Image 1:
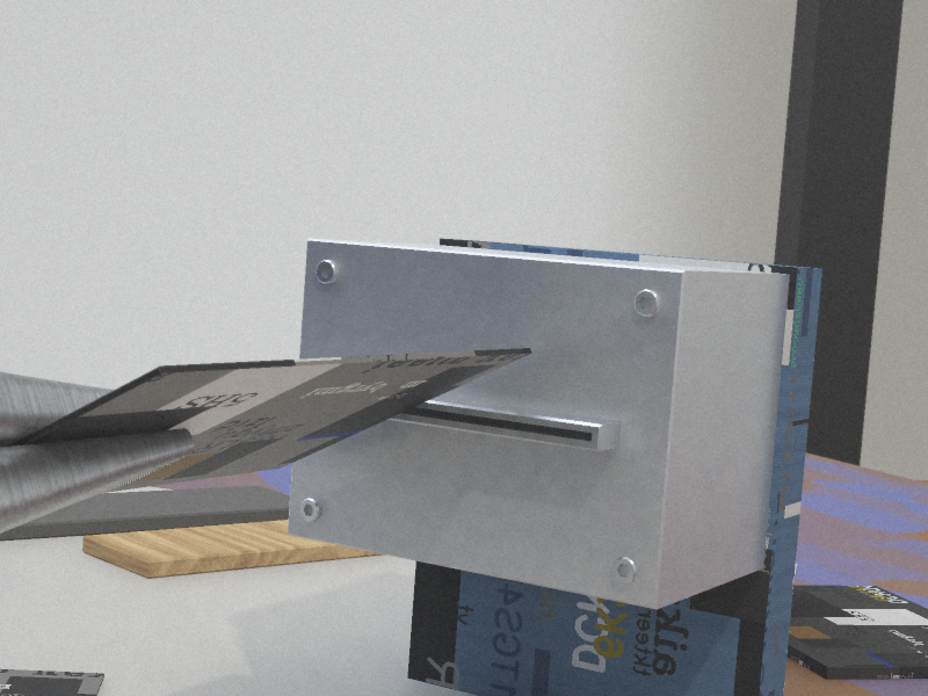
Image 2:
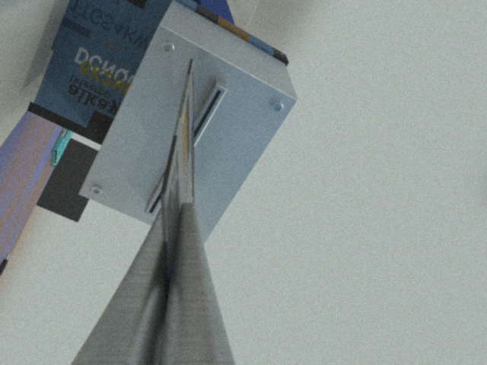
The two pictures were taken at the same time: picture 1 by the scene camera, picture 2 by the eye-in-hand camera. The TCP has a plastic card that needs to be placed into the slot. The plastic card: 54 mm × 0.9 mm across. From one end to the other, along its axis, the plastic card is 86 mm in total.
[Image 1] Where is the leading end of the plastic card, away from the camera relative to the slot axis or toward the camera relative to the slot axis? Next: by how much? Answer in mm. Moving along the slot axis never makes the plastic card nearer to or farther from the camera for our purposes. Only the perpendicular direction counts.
away, 8.1 mm
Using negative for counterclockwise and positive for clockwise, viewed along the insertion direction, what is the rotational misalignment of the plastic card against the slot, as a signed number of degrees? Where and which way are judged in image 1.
-28°
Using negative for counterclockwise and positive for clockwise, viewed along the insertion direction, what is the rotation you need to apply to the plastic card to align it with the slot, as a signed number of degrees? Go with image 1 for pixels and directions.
+28°
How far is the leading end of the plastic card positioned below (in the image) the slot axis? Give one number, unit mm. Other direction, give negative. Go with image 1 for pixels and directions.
-1.5
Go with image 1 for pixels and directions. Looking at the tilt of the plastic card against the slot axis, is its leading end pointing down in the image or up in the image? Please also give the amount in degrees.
0°
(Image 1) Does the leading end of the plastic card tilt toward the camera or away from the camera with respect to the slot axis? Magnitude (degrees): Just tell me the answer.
0°
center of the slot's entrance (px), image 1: [442, 415]
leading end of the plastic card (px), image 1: [400, 410]
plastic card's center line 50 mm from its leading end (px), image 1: [201, 431]
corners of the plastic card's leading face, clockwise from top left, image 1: [285, 460], [523, 351], [525, 356], [287, 465]
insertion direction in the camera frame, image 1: [0.52, -0.03, 0.85]
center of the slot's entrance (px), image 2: [182, 155]
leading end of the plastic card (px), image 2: [192, 136]
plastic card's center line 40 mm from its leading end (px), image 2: [184, 195]
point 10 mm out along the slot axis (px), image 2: [180, 168]
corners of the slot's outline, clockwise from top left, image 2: [216, 92], [220, 93], [153, 211], [149, 210]
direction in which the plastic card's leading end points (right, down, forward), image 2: [-0.03, -0.48, 0.88]
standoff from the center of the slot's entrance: 0.2 mm
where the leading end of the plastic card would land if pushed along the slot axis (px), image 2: [192, 136]
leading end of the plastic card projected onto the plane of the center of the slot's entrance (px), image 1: [400, 410]
